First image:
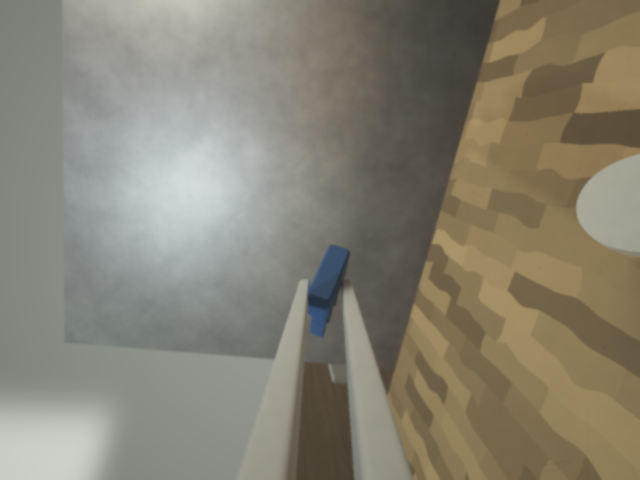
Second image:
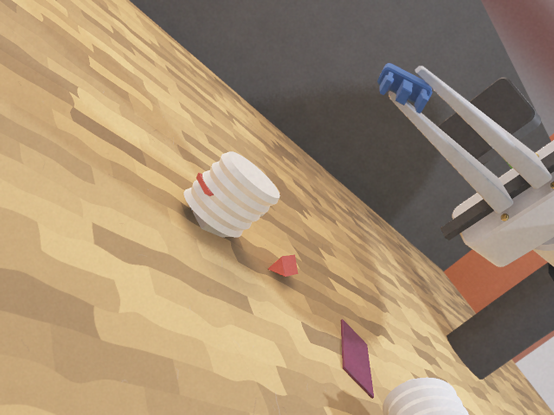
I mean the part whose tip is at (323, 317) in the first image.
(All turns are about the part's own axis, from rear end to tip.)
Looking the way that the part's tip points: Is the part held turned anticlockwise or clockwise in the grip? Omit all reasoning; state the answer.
clockwise

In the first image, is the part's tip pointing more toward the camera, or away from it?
away
